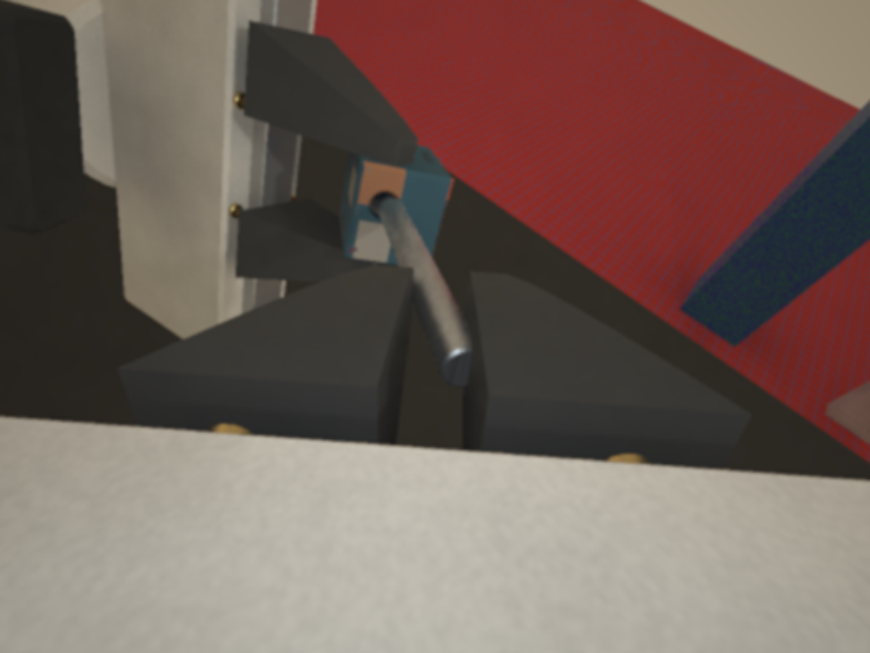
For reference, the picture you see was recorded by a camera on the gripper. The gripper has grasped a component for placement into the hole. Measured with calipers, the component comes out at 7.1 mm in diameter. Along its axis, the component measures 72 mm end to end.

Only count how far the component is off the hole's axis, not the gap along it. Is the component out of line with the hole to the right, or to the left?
right
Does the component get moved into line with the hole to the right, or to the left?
left
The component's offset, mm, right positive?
1.5 mm
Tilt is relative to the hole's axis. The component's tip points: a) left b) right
a
